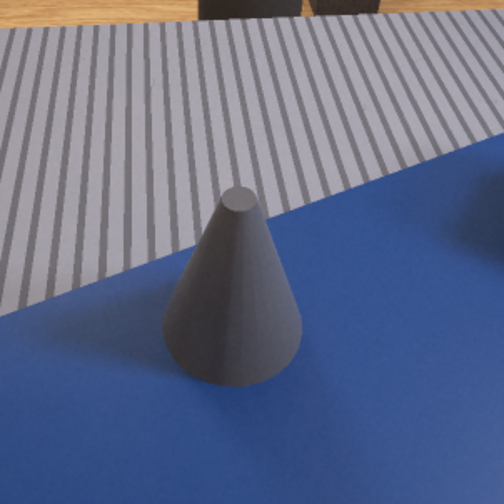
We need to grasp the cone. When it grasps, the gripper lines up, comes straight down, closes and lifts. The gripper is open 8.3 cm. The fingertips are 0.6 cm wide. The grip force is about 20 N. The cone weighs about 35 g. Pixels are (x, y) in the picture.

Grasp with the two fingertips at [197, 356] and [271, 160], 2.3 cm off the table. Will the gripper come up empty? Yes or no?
No
